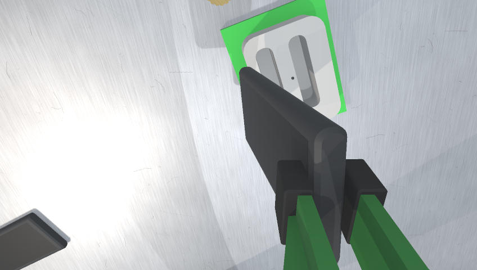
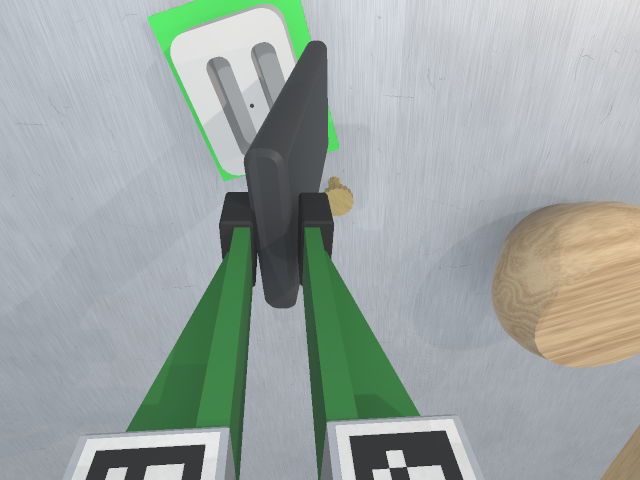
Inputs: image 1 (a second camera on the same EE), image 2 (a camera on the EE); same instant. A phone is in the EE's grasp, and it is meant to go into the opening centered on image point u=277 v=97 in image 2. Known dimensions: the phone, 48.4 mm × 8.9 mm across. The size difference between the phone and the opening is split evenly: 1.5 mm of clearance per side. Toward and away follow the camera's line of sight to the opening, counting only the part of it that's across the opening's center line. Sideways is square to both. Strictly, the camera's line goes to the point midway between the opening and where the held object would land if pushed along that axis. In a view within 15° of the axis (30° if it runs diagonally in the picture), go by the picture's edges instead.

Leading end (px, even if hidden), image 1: [249, 105]
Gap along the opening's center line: 22.6 mm
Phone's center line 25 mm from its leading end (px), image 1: [259, 118]

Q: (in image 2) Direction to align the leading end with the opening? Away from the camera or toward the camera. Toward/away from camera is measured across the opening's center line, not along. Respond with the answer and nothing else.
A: Away
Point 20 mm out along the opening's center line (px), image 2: [275, 110]
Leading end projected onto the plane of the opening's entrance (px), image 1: [246, 94]
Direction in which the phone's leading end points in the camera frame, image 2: [0.10, -0.61, 0.78]
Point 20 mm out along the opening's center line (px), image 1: [278, 93]

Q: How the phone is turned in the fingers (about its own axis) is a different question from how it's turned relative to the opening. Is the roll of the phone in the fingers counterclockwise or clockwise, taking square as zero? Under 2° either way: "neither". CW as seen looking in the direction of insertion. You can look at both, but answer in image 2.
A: Counterclockwise
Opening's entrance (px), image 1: [273, 85]

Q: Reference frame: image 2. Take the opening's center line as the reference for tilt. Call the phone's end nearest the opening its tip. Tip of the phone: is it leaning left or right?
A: Right.

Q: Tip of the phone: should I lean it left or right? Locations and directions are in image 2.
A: Left.

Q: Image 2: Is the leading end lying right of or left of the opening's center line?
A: Right

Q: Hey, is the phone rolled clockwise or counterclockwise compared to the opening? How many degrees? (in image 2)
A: 14° clockwise
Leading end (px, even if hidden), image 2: [318, 99]
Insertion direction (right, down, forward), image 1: [-0.05, -0.43, 0.90]
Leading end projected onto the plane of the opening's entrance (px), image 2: [316, 86]

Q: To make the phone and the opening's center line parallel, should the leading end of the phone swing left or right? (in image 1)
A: Right

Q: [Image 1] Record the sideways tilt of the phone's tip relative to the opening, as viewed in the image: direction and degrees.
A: Left, 9°
